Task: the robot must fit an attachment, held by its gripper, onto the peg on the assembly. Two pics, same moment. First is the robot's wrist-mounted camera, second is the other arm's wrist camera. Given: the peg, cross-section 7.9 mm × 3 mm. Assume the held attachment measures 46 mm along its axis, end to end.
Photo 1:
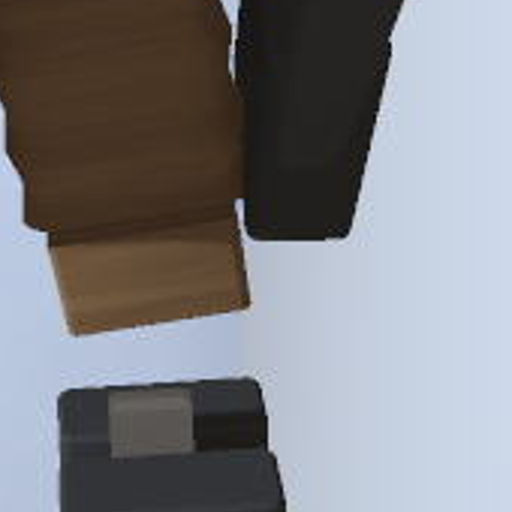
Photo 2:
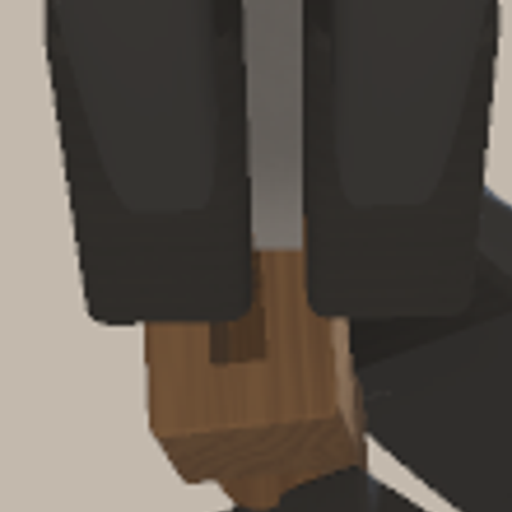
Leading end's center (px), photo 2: [235, 300]
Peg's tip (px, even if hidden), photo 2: [277, 199]
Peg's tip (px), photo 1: [149, 394]
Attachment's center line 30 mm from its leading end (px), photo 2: [301, 441]
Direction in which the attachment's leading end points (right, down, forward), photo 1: [0.15, 0.83, 0.54]
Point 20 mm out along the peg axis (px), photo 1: [141, 207]
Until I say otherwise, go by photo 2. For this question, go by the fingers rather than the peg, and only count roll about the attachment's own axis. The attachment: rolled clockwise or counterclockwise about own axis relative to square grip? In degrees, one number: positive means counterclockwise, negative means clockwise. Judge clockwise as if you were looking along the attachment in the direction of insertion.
1
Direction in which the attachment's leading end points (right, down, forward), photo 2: [-0.10, -0.39, -0.92]
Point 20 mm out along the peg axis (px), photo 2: [281, 352]
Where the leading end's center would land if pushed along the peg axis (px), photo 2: [230, 218]
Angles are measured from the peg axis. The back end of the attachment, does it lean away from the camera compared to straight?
Yes
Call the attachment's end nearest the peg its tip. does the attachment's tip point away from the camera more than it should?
no
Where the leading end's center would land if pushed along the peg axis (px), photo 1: [160, 377]
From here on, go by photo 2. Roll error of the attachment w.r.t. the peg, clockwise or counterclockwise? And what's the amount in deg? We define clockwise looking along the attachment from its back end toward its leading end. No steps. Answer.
Clockwise, 2°
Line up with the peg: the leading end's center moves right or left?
Right
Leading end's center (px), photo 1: [157, 284]
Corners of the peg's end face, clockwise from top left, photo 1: [115, 392], [182, 387], [183, 396], [116, 400]
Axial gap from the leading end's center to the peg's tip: 10.3 mm
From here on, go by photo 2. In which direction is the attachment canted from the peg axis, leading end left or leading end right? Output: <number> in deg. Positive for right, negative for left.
-8
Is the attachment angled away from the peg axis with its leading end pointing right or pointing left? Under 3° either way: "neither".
Left
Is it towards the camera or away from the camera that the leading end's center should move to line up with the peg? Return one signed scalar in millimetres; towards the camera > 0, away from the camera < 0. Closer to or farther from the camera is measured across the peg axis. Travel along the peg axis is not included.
-1.2
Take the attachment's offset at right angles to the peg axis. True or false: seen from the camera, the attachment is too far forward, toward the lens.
True
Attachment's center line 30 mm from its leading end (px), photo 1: [100, 10]
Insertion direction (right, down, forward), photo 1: [0.03, 0.91, 0.41]
